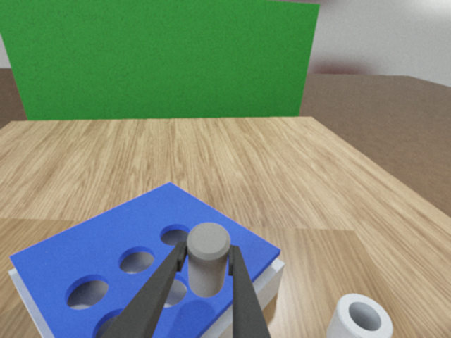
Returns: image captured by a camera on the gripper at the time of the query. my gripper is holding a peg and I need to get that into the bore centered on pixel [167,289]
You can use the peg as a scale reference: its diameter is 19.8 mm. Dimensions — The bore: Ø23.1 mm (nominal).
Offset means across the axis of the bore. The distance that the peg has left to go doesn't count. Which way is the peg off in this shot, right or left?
It's off to the right.
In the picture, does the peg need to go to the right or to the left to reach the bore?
It needs to go to the left.
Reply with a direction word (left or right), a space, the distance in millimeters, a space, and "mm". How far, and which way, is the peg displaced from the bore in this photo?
right 22.1 mm
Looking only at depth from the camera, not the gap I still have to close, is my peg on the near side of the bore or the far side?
It's on the near side.
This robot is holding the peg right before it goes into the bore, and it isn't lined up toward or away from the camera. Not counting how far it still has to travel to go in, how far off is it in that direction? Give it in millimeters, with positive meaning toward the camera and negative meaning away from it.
+6.2 mm
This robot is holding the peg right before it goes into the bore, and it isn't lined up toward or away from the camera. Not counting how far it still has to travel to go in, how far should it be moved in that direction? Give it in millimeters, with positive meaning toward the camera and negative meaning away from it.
-6.2 mm
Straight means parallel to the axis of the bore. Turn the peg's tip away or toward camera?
toward
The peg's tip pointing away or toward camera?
away
